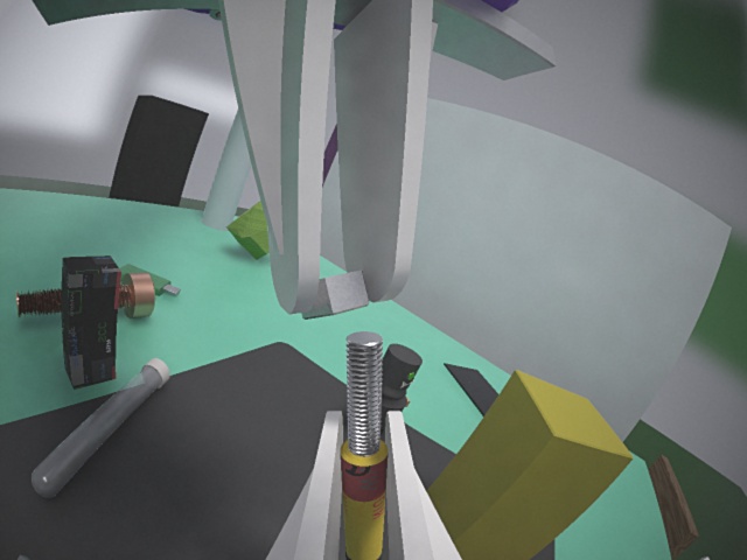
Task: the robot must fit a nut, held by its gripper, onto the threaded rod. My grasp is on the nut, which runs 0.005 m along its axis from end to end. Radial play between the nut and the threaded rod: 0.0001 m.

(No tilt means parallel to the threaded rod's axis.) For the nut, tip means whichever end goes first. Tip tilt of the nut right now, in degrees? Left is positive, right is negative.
-12°
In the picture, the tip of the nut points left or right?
right
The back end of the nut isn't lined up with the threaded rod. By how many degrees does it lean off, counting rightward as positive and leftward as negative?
-12°
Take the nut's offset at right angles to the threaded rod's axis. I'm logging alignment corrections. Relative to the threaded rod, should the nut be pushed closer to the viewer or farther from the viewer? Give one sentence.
It should be pushed farther from the viewer.
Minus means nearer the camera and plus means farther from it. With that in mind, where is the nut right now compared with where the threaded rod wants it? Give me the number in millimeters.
-1.9 mm
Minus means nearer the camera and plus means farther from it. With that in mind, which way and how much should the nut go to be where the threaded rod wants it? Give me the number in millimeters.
+1.9 mm
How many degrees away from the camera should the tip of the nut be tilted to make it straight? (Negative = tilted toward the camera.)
12°
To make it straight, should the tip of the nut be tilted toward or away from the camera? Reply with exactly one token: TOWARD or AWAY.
AWAY
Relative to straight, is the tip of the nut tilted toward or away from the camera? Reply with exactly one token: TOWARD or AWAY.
TOWARD
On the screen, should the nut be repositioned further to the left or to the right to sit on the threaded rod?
It should be repositioned further to the right.
